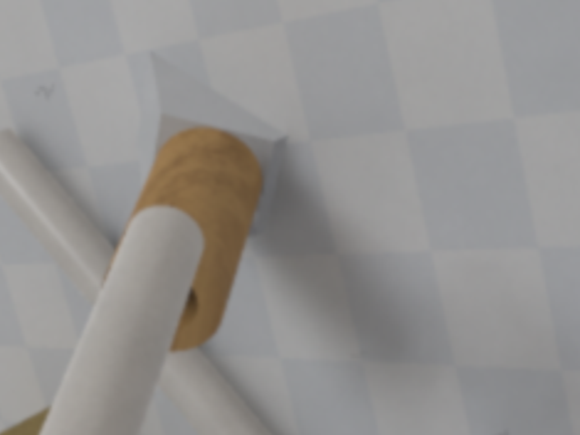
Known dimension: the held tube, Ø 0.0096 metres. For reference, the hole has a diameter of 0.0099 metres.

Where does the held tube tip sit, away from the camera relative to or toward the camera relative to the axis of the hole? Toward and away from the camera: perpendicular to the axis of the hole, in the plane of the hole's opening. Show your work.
Tip at (165, 239), hole at (162, 301)
Gap along the axis ≈ 8.9 mm
Pushed straight in, it lands at (179, 202)
Its miss has a component of 98.4 px toward the camera
Scale that way ≈ 6.2 px/mm
Offset = 98.4 / 6.2 = 15.9 mm
So: toward
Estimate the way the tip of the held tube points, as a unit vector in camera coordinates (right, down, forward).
[0.19, -0.61, 0.77]
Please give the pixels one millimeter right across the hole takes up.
7.4
